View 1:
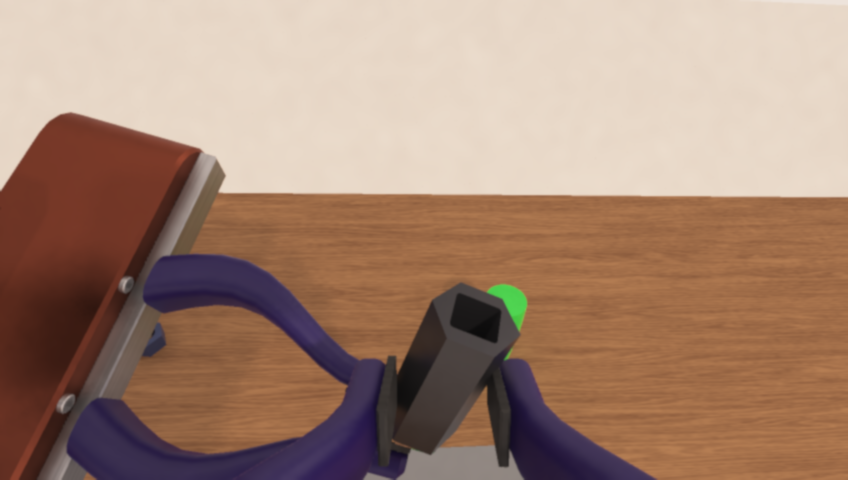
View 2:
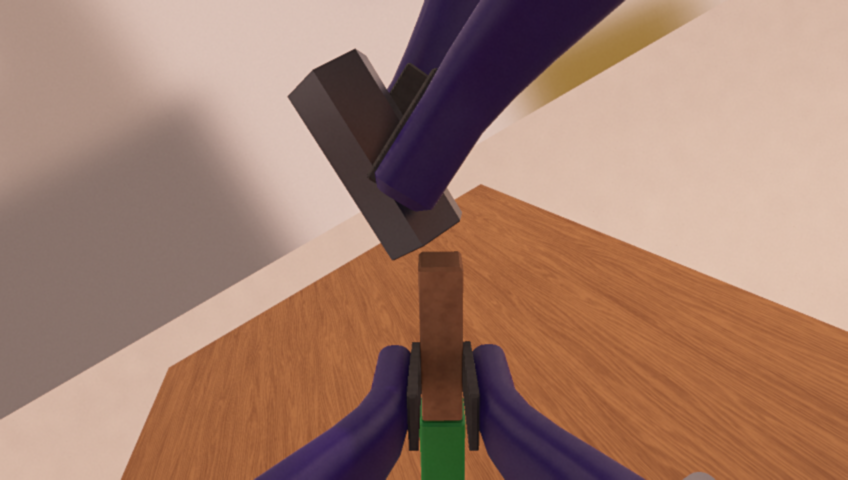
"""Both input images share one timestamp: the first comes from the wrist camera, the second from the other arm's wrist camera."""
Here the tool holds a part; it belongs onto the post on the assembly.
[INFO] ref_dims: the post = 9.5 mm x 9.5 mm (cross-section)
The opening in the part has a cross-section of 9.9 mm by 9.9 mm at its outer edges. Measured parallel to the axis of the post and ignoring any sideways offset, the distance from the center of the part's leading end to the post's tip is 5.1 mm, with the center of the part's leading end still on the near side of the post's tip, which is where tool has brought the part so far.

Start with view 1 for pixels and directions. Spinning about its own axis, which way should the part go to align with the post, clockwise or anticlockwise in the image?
It should go anticlockwise.

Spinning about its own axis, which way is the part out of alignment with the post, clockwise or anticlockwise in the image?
It's out clockwise.

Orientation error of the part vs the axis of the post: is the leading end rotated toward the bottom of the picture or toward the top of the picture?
down

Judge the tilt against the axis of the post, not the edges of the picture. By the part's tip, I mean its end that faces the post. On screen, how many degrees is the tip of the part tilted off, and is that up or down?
26°, down

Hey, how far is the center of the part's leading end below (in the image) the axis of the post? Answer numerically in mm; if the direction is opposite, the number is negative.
-2

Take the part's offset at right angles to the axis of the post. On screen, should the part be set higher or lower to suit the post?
lower

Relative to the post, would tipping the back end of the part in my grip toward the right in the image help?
No

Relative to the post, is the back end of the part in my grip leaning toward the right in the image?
Yes
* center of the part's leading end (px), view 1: [419, 418]
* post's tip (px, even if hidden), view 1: [416, 428]
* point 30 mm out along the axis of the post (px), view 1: [410, 423]
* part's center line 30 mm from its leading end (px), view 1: [461, 344]
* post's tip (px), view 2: [440, 259]
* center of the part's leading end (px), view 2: [428, 236]
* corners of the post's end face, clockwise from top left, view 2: [421, 251], [458, 251], [460, 266], [421, 267]
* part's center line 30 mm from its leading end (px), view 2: [351, 113]
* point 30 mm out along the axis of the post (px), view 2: [438, 116]
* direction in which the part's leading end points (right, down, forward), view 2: [0.53, 0.84, 0.12]
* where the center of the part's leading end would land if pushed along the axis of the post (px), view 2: [429, 258]
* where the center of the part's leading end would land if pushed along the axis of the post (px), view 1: [419, 419]

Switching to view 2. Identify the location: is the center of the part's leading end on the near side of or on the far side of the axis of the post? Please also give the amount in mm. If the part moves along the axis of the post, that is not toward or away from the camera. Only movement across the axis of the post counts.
0 mm
